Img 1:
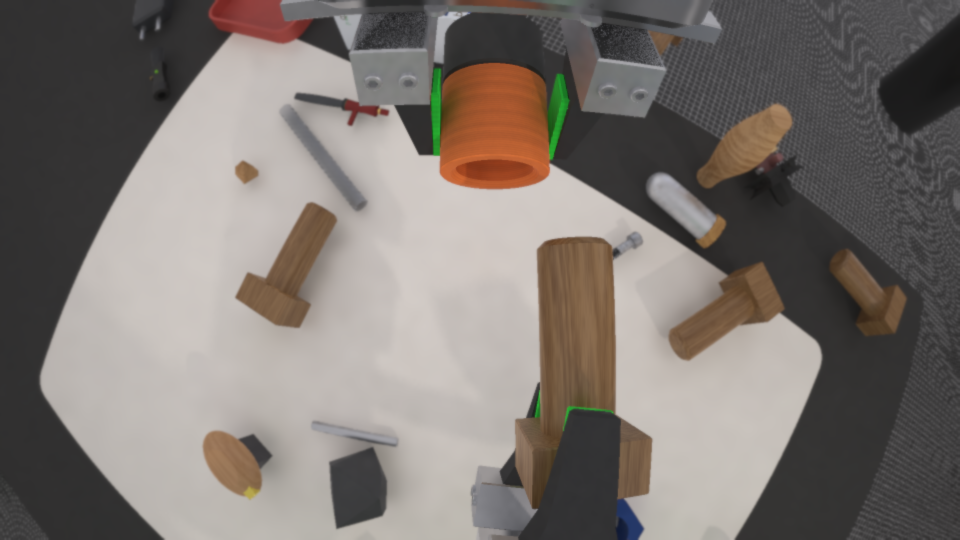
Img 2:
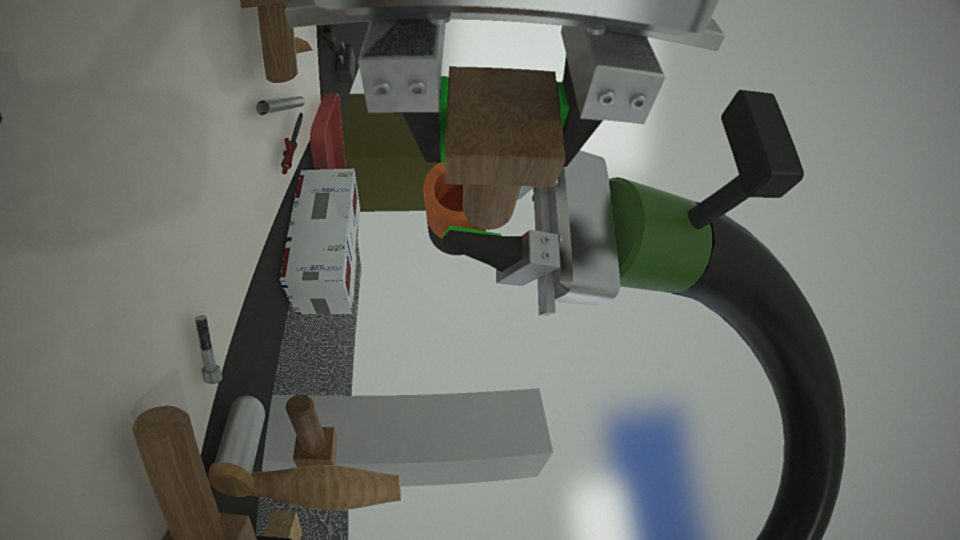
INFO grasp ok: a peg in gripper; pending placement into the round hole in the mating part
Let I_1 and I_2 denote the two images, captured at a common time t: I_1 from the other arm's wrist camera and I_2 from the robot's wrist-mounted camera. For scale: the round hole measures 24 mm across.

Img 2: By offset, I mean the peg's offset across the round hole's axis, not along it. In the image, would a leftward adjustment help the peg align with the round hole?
Yes
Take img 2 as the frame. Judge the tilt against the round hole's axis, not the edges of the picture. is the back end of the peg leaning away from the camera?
no
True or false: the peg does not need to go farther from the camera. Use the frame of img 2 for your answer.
False
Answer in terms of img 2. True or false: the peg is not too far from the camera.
True
